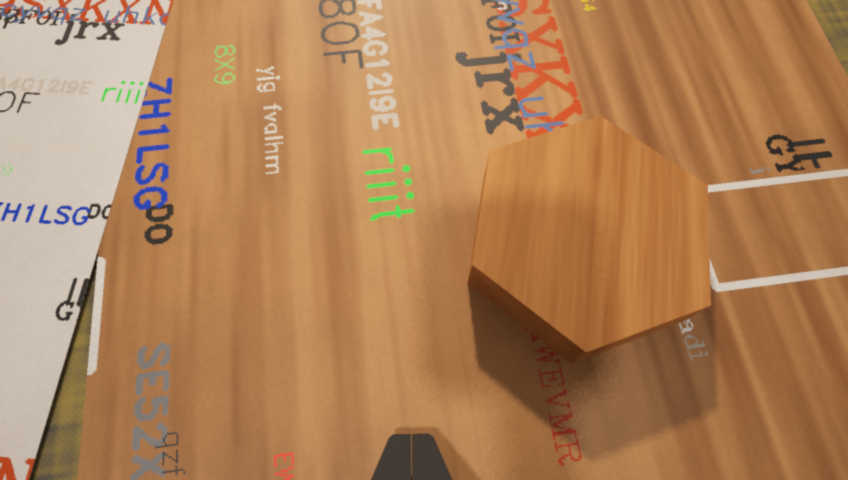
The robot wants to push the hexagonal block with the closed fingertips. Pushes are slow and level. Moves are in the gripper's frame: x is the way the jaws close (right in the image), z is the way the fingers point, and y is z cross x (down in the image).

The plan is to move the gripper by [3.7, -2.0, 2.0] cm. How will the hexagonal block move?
It slides, and turns counterclockwise by about 10° (seen from above).
